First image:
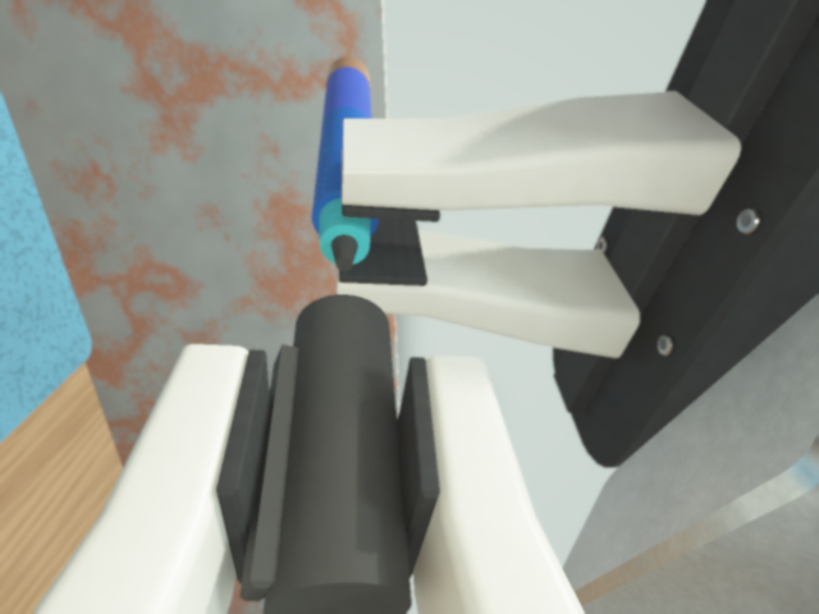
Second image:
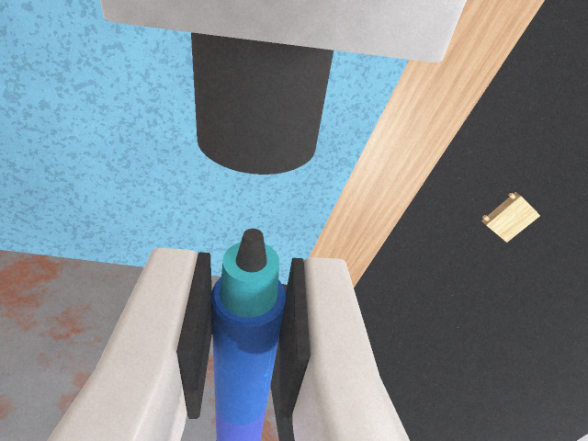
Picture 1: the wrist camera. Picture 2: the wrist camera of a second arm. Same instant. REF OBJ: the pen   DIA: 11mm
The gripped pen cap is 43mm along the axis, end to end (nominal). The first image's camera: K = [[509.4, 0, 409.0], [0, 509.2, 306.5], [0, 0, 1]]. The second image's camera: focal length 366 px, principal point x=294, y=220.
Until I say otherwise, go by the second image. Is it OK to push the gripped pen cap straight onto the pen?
Yes. It's lined up and straight, so guide it straight on.
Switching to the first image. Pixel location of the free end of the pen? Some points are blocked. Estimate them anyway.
x=344, y=264
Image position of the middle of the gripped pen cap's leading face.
x=342, y=328
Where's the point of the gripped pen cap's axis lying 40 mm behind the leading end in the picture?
x=339, y=583
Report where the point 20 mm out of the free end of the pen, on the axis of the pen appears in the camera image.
x=342, y=338
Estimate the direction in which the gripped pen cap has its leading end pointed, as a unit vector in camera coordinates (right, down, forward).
[-0.09, -0.67, 0.73]
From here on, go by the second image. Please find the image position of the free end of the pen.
x=253, y=235
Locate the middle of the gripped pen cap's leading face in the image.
x=257, y=142
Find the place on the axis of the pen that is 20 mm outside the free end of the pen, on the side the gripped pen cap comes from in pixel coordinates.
x=261, y=123
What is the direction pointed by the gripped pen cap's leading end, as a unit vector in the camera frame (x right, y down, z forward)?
[-0.12, 0.75, 0.65]
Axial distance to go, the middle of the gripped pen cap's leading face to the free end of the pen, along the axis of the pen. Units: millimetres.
17 mm
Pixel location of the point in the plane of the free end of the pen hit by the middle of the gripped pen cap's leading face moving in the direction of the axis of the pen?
x=251, y=235
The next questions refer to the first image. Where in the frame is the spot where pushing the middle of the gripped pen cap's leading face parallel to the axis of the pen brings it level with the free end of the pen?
x=344, y=265
